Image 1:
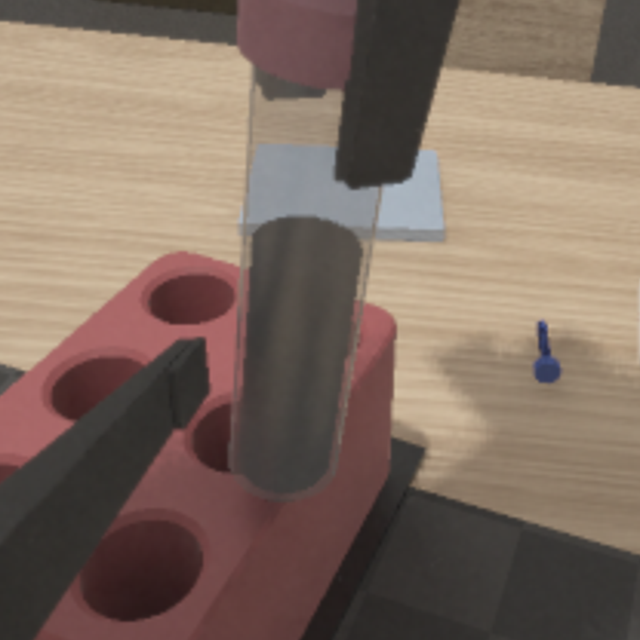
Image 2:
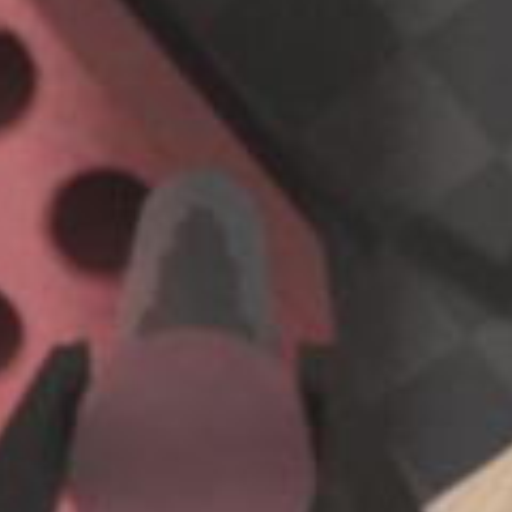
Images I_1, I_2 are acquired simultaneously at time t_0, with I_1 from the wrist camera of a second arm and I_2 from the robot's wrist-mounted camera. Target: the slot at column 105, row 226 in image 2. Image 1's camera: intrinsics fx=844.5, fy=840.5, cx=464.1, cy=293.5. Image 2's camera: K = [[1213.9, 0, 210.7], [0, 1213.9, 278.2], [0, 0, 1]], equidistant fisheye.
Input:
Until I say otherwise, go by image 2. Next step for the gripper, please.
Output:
Tilt the grasped vial's rear end 7° away from the viewer, pivoting on its leading end. Move the grasped vial 21.0 mm to the left and 7.3 mm away from the viewer. Then push it straight in.
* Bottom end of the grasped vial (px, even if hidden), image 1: (283, 462)
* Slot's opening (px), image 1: (242, 430)
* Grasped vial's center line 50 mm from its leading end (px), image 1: (300, 309)
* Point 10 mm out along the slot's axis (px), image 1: (239, 404)
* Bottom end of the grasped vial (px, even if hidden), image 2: (199, 226)
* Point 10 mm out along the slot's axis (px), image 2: (101, 242)
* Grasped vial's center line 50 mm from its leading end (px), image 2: (197, 299)
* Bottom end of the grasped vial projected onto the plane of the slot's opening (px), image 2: (200, 214)
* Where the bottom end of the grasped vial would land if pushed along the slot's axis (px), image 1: (285, 482)
